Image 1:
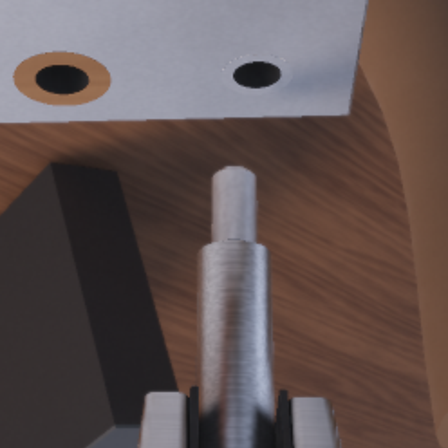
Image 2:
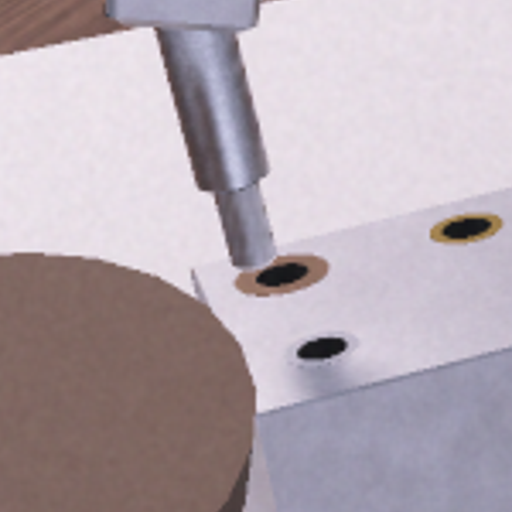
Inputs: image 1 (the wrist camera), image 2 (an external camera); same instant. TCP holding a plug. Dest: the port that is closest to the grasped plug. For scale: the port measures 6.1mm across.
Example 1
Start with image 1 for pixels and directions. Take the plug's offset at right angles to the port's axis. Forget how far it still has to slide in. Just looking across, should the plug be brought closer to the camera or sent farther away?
closer

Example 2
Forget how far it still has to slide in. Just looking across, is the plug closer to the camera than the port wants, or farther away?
farther away

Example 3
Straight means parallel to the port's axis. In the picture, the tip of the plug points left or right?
right

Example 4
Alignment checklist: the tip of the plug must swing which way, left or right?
left
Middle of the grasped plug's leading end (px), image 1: (234, 173)
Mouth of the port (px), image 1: (257, 74)
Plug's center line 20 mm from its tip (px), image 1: (234, 328)
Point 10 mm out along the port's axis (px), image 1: (261, 143)
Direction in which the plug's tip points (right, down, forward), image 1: [0.03, -0.83, 0.55]
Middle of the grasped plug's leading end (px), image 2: (256, 264)
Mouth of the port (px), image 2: (322, 349)
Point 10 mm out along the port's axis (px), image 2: (306, 272)
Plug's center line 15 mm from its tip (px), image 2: (224, 144)
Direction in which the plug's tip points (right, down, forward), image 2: [0.20, 0.88, 0.44]
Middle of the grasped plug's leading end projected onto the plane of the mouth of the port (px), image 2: (274, 349)
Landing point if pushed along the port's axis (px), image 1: (230, 97)

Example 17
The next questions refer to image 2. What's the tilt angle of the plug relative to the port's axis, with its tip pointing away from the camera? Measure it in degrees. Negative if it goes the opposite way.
-2

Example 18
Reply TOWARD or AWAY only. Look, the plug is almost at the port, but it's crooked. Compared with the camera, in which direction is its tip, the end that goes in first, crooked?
TOWARD
